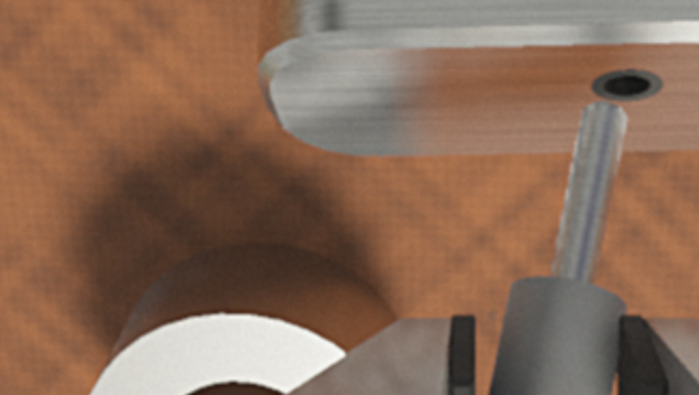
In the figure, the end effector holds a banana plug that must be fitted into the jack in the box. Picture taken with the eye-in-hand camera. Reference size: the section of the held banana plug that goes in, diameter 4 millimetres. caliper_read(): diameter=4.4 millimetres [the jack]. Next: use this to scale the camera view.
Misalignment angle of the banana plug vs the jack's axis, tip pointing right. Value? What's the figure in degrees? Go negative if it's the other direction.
11.4
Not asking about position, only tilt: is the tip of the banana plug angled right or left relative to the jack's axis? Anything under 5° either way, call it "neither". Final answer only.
Right
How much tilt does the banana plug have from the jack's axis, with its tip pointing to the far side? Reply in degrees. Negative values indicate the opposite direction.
1.3
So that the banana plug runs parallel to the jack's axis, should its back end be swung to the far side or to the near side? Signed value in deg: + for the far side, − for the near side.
1.3
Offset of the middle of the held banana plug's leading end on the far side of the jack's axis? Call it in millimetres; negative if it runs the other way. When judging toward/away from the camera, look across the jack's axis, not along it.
-4.4
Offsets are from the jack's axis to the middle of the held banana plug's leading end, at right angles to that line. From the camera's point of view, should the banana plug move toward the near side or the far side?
Toward the far side.
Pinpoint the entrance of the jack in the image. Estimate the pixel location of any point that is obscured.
(627, 85)
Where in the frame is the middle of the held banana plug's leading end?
(606, 108)
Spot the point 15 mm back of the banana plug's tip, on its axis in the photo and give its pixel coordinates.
(575, 266)
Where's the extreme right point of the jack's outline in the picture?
(651, 84)
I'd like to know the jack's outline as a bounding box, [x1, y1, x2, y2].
[603, 74, 651, 95]
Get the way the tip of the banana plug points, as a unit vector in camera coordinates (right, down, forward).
[0.20, -0.94, 0.27]
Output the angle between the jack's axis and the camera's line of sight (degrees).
64.2
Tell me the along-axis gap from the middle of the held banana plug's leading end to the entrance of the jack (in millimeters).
4.3
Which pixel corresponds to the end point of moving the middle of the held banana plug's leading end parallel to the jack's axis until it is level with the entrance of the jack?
(605, 64)
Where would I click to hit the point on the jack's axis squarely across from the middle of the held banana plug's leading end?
(628, 128)
